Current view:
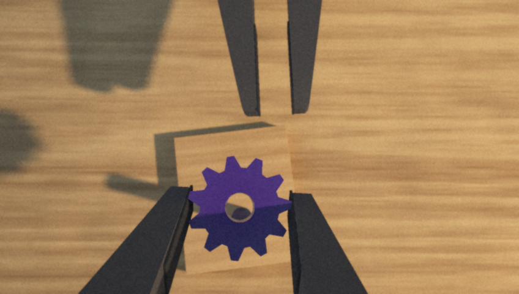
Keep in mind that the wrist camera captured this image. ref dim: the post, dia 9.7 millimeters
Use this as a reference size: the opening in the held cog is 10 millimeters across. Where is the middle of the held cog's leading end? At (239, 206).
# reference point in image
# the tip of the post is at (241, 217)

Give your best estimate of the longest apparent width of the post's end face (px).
21 px
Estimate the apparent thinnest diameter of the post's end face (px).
21 px
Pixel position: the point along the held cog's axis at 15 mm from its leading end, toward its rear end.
(239, 207)
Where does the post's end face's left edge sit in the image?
(231, 217)
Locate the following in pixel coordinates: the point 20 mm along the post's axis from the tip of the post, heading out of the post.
(240, 219)
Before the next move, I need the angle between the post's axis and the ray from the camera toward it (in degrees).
2 deg
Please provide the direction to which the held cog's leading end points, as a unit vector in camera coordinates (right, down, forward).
[-0.06, 0.13, 0.99]
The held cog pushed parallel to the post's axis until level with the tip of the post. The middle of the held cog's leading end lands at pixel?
(242, 206)
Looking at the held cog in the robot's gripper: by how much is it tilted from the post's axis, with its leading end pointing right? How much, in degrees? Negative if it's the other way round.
-2
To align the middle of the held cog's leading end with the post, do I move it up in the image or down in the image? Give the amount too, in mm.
down, 5.2 mm
